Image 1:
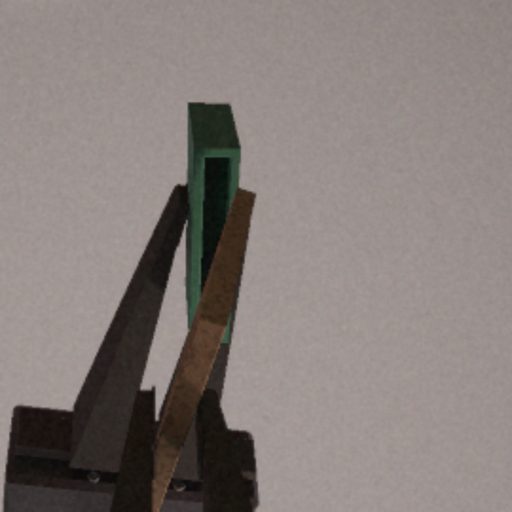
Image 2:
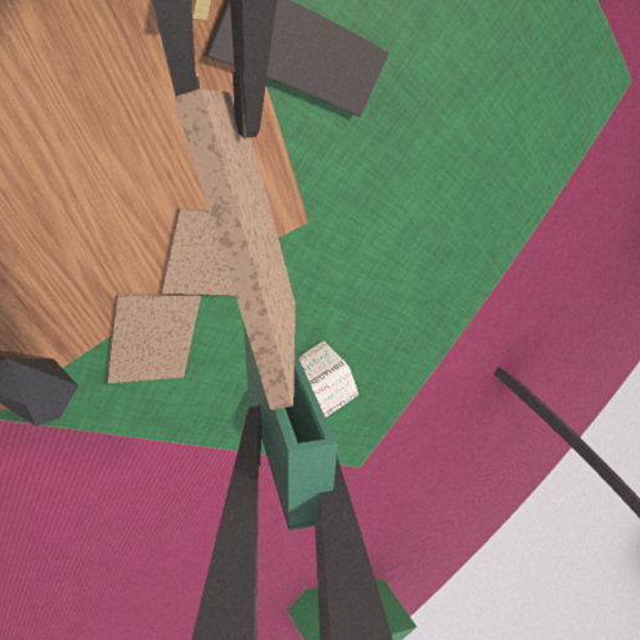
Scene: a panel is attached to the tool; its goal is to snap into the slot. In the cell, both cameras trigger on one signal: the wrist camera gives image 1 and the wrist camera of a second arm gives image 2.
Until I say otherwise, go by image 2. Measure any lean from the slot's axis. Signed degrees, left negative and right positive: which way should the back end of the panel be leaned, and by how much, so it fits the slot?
+12.9°
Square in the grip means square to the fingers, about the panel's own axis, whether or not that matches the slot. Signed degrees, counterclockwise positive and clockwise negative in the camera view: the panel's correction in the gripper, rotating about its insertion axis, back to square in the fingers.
14.6°
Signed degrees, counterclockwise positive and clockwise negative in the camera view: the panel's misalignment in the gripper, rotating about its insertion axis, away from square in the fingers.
-14.6°
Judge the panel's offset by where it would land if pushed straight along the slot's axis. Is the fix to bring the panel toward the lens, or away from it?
Away from the lens, 3.5 mm.
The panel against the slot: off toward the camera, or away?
toward the camera
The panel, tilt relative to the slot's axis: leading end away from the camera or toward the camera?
toward
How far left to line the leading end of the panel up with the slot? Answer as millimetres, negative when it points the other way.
0.7
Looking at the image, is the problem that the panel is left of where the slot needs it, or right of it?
It's right of it.
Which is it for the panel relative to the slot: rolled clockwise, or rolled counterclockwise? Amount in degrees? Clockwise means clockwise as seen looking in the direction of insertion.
13.8° clockwise
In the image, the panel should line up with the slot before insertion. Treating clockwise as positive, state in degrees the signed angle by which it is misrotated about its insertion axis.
+13.8°
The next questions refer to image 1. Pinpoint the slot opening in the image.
[213, 253]
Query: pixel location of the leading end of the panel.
[214, 285]
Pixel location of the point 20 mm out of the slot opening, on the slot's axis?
[218, 297]
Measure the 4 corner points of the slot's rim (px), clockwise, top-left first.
[204, 158], [229, 158], [219, 335], [198, 335]
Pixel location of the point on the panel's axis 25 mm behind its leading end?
[201, 333]
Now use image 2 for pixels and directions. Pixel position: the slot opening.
[282, 370]
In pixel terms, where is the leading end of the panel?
[285, 347]
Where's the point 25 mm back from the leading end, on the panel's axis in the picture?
[260, 258]
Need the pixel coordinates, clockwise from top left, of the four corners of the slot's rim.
[253, 321], [271, 319], [322, 437], [297, 441]
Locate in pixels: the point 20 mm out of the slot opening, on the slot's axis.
[282, 306]
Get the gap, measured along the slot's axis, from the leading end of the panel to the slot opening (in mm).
9.7
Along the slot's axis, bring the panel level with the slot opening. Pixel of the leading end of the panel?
[285, 377]
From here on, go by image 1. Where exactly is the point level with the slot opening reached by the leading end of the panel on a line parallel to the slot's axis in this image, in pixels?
[212, 264]
